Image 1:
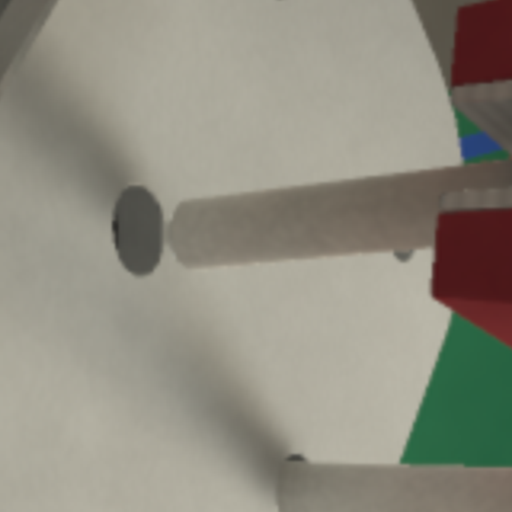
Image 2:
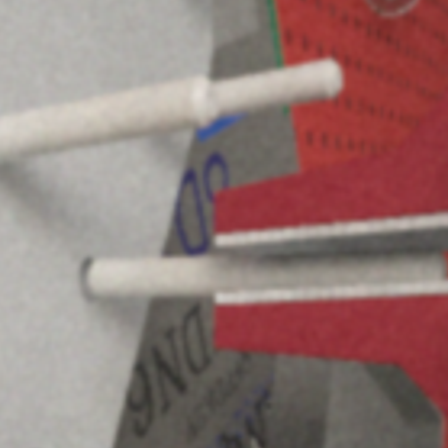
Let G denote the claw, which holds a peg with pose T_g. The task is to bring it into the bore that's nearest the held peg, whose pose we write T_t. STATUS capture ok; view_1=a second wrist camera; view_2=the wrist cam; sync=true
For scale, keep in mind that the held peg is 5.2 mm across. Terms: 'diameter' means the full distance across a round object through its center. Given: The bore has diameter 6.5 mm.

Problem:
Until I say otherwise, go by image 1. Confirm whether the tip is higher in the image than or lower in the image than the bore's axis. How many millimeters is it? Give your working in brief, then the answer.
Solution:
Tip at (180, 236), bore at (139, 229)
Gap along the axis ≈ 2.0 mm
Pushed straight in, it lands at (157, 237)
Its miss has a component of 8.9 px down in the image
Scale that way ≈ 13.81 px/mm
Offset = 8.9 / 13.81 = 0.6 mm
Answer: Lower, 0.6 mm

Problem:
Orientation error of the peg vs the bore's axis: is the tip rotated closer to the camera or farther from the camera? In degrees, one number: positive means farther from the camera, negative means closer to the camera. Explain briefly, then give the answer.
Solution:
If it were straight, the peg would be seen about 58° from end-on
It's seen about 59° from end-on
Its rear end leans 59 - 58 = 1° farther from the camera, so its tip points closer to the camera
Answer: -1

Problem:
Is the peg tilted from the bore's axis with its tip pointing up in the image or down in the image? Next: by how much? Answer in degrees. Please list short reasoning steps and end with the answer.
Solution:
Tip at (180, 236)
10 mm back along its center line: (303, 222)
If it were straight, that would be at (302, 228)
The difference has a component of 6.2 px up in the image
At about 14.52 px/mm, that's 6.2 / 14.52 = 0.4 mm
Its rear end leans asin(0.4 / 10) = 2° that way, so its tip points down in the image
Answer: Down, 2°

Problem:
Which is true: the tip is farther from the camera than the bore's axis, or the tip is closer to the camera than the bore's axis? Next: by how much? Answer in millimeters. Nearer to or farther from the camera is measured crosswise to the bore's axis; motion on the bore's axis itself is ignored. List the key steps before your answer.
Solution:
Image 1: tip at (180, 236), bore at (139, 229)
Image 2: tip at (93, 278), bore at (90, 279)
Let g be the gap along the axis, d the offset away from image 1's camera, and s the offset downward in image 1
s ≈ 0.6 mm
In image 1 it looks 2.9 mm out along the axis: 0.83 g + 0.55 d = 2.9
In image 2 it looks 0.4 mm out along the axis: 0.85 g - 0.51 d - 0.11 s = 0.4
Solving: g = 1.9 mm, d = 2.3 mm
Answer: Farther, 2.3 mm
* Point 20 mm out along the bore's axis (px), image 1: (395, 213)
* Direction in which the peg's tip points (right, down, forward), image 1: [-0.80, 0.04, 0.60]
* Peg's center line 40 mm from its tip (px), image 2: (385, 272)
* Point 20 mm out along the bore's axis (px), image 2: (218, 270)
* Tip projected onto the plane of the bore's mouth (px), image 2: (82, 279)

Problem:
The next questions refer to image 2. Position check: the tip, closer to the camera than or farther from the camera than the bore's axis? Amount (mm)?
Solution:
Closer, 2.4 mm

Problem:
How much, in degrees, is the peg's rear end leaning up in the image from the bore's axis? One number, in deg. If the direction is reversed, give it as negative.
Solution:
-3

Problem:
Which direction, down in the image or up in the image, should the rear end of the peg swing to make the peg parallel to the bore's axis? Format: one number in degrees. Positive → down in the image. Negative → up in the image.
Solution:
-3

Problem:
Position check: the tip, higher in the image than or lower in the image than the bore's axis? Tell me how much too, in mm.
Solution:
Higher, 0.2 mm

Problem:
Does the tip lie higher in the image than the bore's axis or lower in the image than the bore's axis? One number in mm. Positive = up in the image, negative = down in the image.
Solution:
0.2
